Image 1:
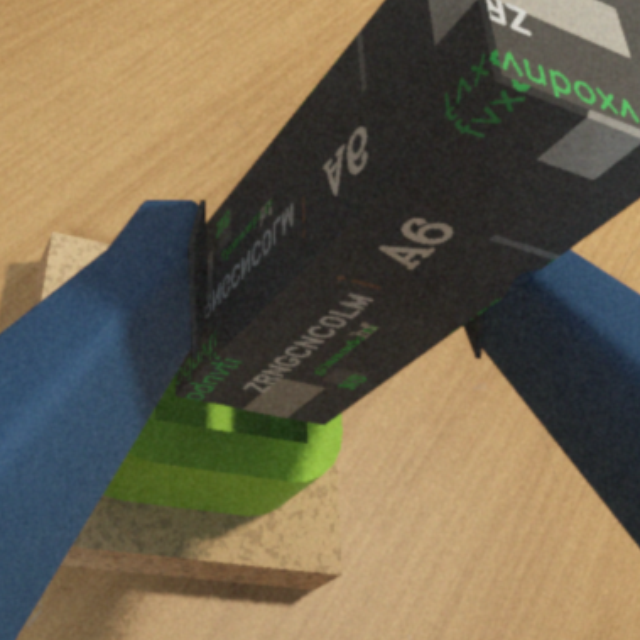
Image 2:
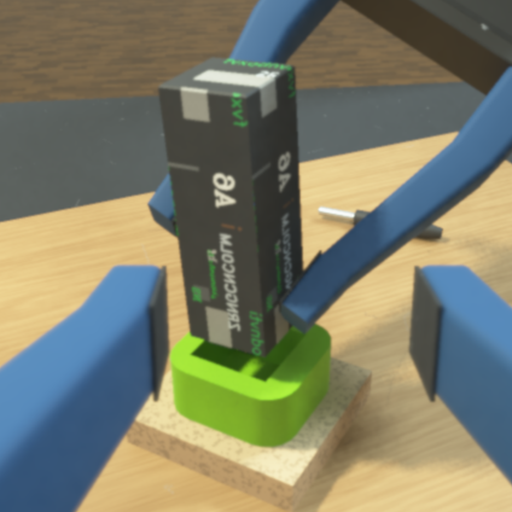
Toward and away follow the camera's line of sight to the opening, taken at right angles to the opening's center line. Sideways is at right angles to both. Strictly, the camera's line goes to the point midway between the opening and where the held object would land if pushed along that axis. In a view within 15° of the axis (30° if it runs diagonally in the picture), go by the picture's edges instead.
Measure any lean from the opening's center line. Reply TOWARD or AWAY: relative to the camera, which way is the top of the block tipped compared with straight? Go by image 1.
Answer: AWAY

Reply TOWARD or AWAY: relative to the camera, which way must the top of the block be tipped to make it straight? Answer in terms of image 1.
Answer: TOWARD

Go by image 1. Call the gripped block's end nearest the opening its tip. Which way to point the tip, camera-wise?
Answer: Away from the camera.

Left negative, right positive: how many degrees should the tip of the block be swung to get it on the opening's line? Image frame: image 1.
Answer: 3°
